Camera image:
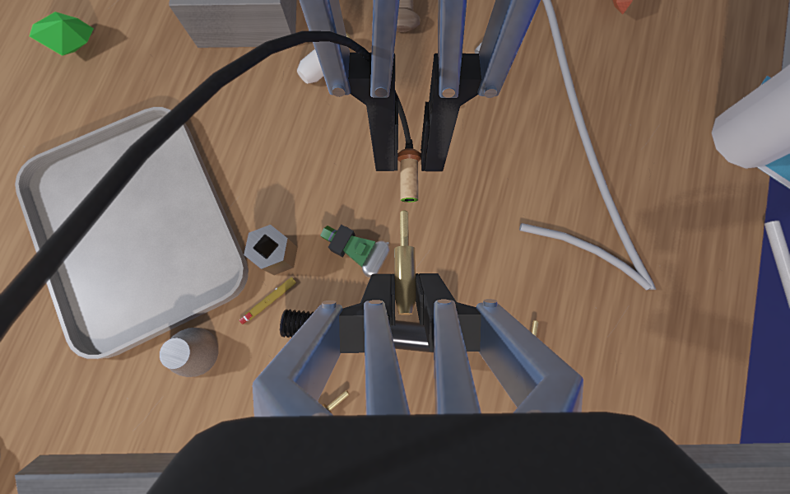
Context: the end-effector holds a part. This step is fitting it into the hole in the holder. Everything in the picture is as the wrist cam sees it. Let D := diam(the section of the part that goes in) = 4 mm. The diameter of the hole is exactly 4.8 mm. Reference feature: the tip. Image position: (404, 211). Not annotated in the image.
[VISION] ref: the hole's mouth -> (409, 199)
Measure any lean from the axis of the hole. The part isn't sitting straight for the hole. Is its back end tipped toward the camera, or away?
Toward
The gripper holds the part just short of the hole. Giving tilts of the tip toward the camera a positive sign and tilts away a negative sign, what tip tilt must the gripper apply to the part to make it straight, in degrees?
+7°
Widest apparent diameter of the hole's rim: 10 px
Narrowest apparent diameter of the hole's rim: 3 px
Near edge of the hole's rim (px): (409, 198)
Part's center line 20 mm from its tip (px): (404, 252)
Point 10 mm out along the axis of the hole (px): (409, 220)
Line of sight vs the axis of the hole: 74°
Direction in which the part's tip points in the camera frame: [-0.01, -0.96, 0.29]
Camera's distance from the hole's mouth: 20.9 cm
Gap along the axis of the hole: 6.2 mm
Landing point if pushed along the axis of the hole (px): (404, 198)
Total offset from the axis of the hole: 3.5 mm
